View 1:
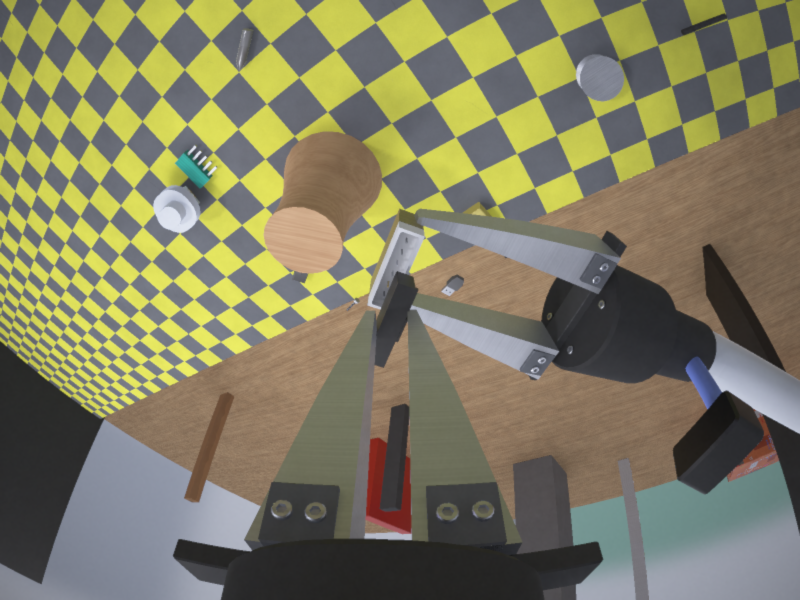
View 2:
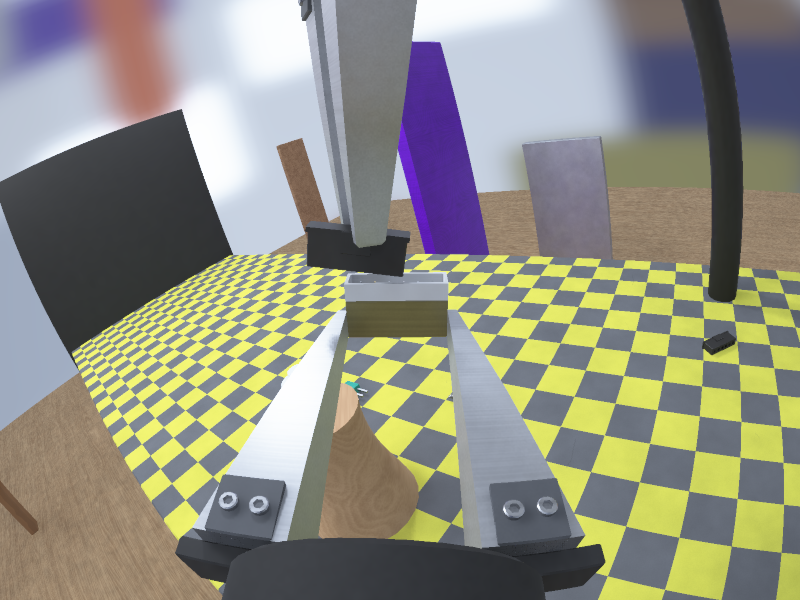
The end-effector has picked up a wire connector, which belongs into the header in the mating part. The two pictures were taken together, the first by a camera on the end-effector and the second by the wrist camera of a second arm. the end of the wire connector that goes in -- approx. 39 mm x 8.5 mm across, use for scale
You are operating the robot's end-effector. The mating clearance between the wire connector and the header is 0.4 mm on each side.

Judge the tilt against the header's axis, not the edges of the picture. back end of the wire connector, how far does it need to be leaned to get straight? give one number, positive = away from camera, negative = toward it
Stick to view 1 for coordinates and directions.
+7°
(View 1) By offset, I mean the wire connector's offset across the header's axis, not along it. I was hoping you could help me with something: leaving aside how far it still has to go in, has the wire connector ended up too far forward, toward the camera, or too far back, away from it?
back
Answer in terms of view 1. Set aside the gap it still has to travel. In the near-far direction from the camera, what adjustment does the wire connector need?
Move it nearer the camera.
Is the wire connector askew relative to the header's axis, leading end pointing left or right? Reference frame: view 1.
Left
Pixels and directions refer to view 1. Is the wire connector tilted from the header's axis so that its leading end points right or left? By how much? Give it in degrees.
Left, 2°
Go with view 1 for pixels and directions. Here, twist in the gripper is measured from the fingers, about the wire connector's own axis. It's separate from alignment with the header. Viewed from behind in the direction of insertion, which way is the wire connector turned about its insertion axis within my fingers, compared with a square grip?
Clockwise
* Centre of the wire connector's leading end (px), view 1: (389, 310)
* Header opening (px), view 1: (394, 272)
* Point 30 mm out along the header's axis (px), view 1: (393, 308)
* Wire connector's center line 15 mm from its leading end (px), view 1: (390, 326)
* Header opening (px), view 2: (396, 278)
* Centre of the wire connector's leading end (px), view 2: (355, 267)
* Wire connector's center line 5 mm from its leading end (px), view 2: (356, 256)
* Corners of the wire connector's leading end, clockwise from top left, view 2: (311, 259), (403, 269), (403, 277), (306, 266)
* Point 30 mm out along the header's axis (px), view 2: (394, 207)
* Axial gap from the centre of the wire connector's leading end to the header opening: 6.2 mm
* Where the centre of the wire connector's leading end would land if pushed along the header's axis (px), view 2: (356, 282)
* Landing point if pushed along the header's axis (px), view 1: (390, 303)
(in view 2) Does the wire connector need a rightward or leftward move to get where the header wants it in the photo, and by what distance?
Rightward, 16.5 mm
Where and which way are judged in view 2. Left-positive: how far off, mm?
16.5 mm
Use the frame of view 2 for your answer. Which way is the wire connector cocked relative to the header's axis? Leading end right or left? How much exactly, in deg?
Left, 8°
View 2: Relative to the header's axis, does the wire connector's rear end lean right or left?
Right
